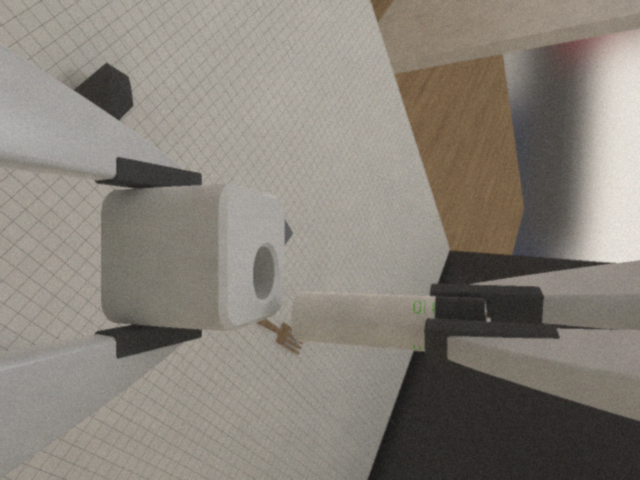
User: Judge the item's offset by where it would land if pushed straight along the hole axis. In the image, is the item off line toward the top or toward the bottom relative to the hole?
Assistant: Toward the bottom
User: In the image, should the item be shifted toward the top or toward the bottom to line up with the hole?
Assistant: Toward the top
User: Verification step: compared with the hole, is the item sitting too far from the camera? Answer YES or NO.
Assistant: YES
